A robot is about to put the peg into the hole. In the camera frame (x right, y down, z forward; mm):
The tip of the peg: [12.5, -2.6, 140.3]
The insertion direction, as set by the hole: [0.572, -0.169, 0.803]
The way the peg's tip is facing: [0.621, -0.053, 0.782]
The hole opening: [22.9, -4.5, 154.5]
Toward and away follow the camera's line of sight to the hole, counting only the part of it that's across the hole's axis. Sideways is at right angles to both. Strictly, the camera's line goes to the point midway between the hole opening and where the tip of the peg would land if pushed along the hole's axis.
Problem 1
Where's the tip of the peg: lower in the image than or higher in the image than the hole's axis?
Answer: Higher
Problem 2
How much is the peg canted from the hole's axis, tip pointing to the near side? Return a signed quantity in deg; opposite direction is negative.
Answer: 1
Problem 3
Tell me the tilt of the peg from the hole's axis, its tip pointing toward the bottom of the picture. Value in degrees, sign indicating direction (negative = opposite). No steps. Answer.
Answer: 7
